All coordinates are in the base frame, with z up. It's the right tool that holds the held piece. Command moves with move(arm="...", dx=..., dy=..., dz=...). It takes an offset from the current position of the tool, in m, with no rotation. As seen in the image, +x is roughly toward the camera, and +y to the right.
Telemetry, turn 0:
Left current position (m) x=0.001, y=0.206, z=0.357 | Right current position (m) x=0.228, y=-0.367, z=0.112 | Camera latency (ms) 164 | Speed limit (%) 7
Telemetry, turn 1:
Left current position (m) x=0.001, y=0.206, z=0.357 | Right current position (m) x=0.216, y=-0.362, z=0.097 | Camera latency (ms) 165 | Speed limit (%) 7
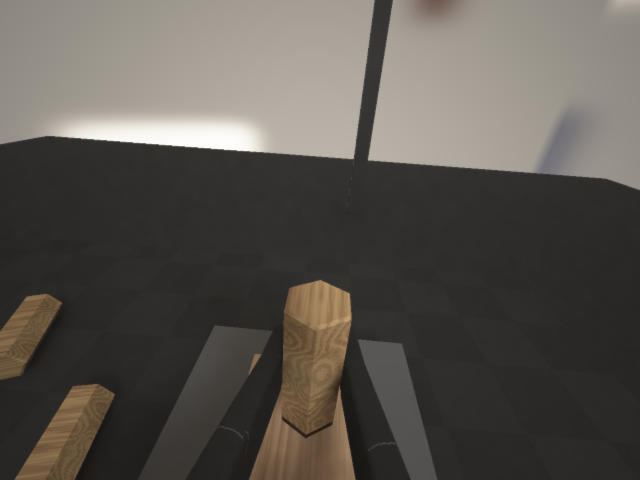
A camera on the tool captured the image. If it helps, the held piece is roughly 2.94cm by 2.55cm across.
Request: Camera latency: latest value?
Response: 165 ms
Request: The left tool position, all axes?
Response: x=0.001, y=0.206, z=0.357
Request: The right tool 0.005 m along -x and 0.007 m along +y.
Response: move(arm="right", dx=-0.005, dy=0.007, dz=0.000)
